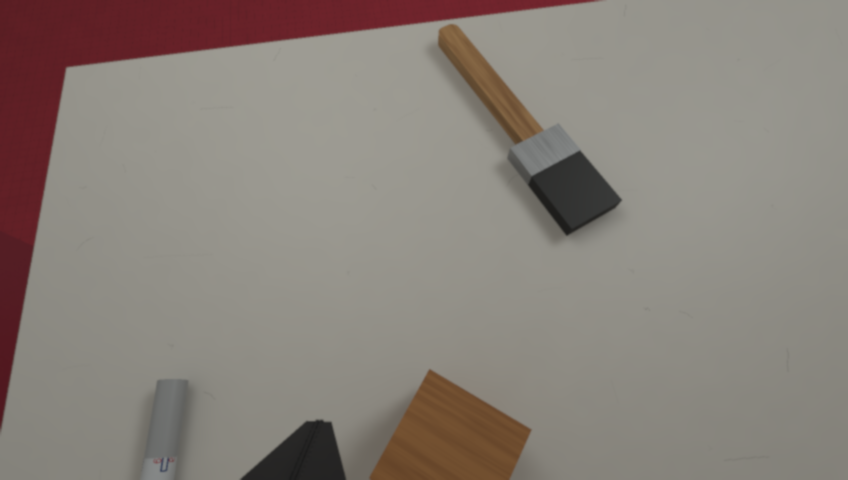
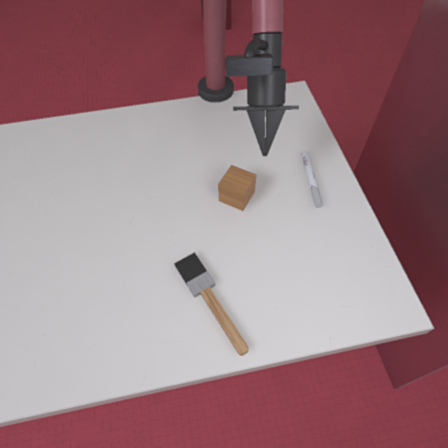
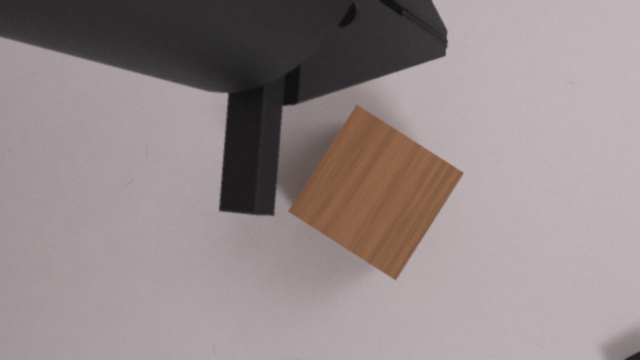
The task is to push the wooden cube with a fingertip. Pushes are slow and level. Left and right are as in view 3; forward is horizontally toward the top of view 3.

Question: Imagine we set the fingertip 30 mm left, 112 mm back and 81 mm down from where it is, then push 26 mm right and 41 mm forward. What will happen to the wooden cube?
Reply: It slides, and turns counterclockwise by about 10° (seen from above).
